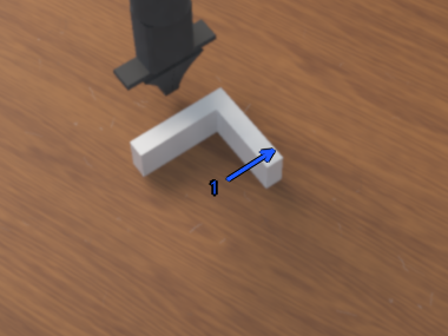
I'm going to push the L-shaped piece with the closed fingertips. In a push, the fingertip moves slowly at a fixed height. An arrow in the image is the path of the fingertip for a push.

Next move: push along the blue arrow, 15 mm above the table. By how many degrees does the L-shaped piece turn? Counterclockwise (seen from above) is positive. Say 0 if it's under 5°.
27

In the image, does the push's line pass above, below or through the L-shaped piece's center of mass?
Below it

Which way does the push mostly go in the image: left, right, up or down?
right

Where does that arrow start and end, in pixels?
From [228, 179] to [272, 151]
